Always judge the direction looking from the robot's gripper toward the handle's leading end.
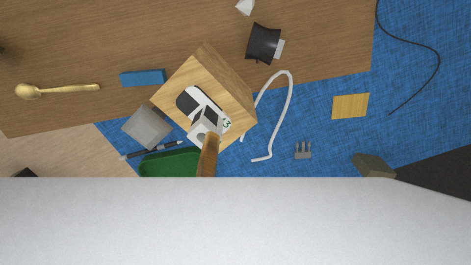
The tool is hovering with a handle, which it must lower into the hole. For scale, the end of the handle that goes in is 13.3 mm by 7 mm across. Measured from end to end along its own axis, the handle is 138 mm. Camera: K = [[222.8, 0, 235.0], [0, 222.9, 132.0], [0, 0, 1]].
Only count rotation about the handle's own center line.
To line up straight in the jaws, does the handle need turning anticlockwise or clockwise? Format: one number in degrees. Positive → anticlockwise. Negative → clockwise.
28
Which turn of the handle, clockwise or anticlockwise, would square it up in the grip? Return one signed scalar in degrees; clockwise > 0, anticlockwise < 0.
-28
